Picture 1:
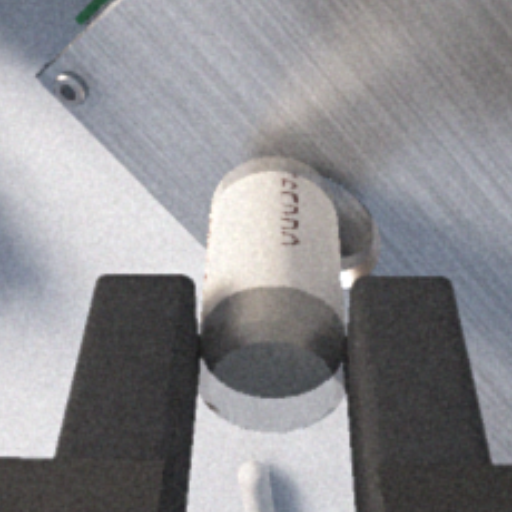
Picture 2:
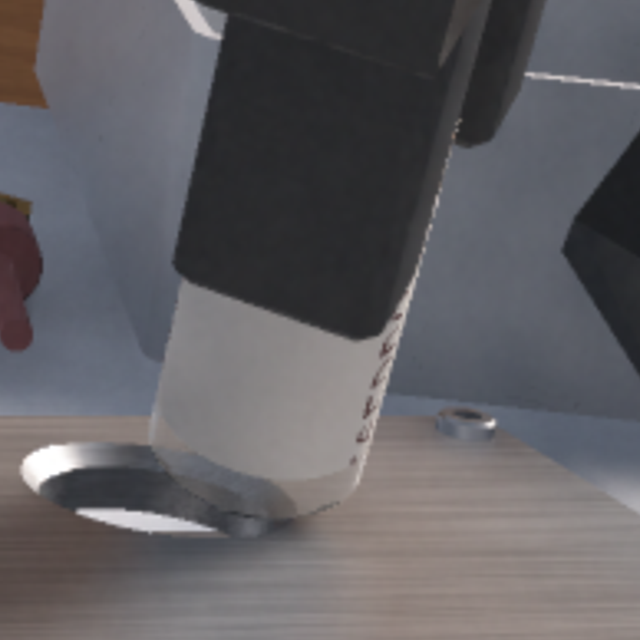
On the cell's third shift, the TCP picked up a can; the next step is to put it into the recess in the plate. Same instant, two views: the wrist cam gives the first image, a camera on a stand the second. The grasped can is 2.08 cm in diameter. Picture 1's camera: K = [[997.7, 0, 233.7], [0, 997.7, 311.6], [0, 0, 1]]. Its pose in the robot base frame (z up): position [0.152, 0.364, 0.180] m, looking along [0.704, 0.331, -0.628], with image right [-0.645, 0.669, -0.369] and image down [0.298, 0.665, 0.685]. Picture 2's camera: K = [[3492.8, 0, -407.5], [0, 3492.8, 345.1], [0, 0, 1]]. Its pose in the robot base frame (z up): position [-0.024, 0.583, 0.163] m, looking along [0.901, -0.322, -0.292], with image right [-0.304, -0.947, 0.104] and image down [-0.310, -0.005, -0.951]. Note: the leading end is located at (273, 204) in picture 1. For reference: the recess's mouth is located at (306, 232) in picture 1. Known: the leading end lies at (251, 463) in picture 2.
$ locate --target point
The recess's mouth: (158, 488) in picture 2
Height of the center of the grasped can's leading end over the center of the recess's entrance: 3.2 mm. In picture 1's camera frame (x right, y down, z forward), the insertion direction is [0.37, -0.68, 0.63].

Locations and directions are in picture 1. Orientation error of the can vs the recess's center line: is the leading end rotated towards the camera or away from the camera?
Away
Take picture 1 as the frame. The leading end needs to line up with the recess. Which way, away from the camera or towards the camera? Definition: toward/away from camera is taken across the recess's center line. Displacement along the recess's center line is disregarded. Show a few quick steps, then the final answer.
Picture 1: leading end at (273, 204), recess at (306, 232)
Picture 2: leading end at (251, 463), recess at (158, 488)
Let g be the gap along the axis, d the offset away from picture 1's camera, and s the offset to the right in picture 1
s ≈ -7.2 mm
In picture 1 it looks -1.6 mm out along the axis: 0.71 g + 0.71 d + 0.02 s = -1.6
In picture 2 it looks 8.5 mm across the axis (right is positive): -0.82 d - 0.57 s = 8.5
Solving: g = 3.3 mm, d = -5.4 mm
Final answer: Away
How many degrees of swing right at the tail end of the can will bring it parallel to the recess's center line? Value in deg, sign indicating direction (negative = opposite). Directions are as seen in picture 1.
-15
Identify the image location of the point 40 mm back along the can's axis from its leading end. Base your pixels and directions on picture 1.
(272, 361)
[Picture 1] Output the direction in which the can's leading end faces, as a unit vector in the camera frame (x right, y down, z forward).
[0.04, -0.63, 0.78]
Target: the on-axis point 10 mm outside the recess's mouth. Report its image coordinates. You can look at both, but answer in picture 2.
(173, 391)
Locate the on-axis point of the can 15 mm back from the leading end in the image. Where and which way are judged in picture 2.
(281, 343)
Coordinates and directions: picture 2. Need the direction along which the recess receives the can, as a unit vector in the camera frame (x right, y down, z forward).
[-0.10, 0.95, 0.29]
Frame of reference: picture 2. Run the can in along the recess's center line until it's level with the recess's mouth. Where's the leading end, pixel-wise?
(246, 493)
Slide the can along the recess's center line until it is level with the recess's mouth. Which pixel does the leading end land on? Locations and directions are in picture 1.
(280, 192)
